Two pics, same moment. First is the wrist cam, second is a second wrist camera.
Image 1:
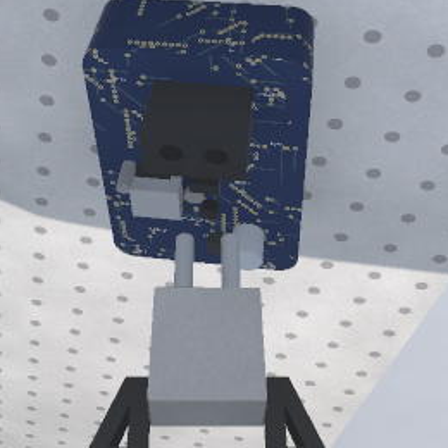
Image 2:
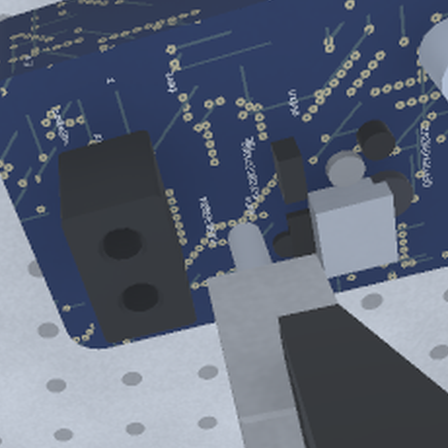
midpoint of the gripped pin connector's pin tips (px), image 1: [207, 238]

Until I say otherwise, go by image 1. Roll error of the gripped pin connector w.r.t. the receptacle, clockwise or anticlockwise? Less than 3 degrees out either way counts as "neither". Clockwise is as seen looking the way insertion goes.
neither

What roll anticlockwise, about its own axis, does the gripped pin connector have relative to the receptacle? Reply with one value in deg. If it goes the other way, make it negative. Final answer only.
-2
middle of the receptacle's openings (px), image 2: [132, 274]
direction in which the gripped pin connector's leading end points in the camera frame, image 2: [0.01, -0.54, 0.84]
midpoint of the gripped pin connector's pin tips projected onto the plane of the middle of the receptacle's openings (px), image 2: [236, 223]

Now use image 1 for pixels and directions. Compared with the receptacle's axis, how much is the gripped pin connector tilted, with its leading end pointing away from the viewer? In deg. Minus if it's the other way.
1

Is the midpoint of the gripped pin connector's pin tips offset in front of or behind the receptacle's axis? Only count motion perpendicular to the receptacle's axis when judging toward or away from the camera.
behind
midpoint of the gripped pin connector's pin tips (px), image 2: [251, 270]
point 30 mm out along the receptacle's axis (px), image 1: [162, 314]
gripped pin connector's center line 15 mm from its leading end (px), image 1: [207, 317]

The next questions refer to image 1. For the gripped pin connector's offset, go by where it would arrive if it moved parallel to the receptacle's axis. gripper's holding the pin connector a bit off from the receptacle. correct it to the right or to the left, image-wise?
to the left

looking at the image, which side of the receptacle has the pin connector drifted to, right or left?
right

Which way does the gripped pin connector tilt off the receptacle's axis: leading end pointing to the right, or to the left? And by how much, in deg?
7 degrees left

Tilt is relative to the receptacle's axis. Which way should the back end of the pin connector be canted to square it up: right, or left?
It should be canted left.
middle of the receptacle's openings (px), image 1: [193, 157]
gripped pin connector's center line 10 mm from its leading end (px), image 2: [270, 330]
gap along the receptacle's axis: 7.9 mm
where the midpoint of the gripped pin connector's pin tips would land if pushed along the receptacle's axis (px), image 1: [213, 202]
